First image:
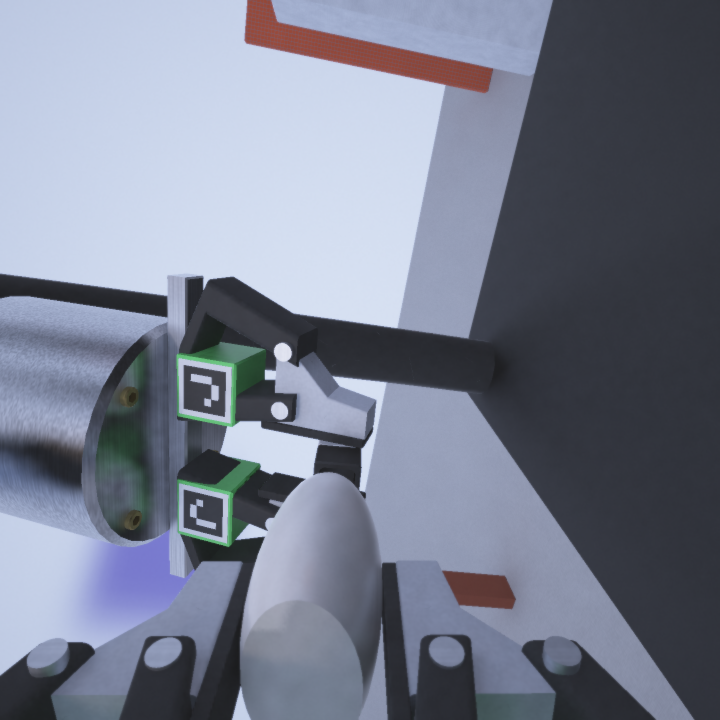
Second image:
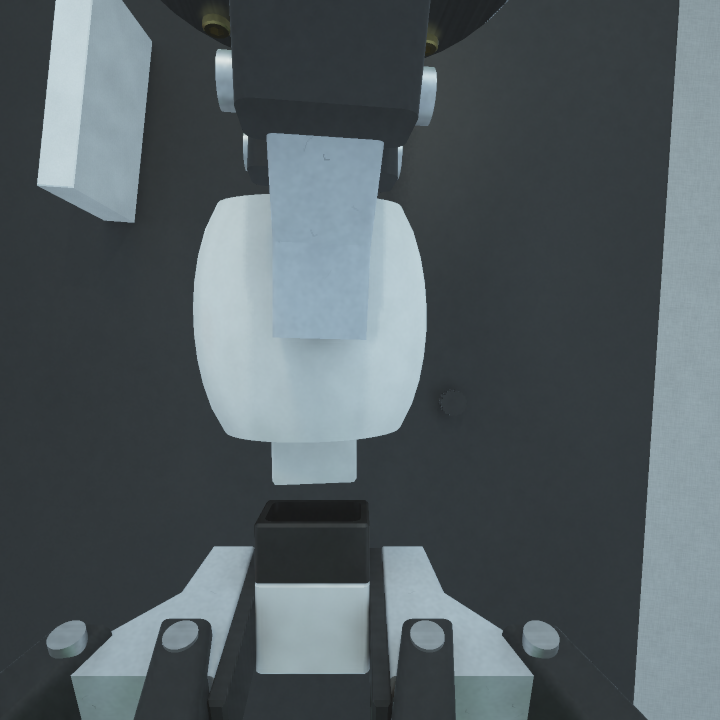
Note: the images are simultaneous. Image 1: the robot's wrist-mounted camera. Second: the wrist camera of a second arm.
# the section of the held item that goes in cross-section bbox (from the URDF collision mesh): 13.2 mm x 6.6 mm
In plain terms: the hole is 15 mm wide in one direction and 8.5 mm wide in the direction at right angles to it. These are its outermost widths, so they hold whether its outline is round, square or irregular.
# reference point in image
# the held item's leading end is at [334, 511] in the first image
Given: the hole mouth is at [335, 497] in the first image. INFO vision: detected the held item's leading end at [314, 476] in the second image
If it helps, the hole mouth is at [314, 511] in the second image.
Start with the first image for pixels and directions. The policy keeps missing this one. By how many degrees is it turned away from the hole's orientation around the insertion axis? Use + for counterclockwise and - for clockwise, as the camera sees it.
5.7°
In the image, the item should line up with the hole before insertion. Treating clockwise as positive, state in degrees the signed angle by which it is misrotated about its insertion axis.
-5.7°
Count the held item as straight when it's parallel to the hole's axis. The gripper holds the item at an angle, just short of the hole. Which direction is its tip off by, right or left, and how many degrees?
Right, 3.2 degrees
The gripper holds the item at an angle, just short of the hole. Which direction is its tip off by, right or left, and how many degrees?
Right, 3.2 degrees
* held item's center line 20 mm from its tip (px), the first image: [322, 572]
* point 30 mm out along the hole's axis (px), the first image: [326, 589]
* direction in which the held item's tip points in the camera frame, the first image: [0.05, -0.25, 0.97]
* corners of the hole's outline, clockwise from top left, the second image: [273, 501], [360, 501], [360, 521], [263, 521]
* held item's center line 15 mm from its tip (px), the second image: [313, 385]
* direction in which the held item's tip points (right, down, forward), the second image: [0.00, 0.99, 0.11]
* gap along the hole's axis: 5.7 mm
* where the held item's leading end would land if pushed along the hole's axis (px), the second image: [315, 510]
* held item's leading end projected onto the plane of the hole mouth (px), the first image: [335, 497]
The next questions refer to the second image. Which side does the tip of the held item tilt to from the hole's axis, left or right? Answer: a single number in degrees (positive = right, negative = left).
0.4
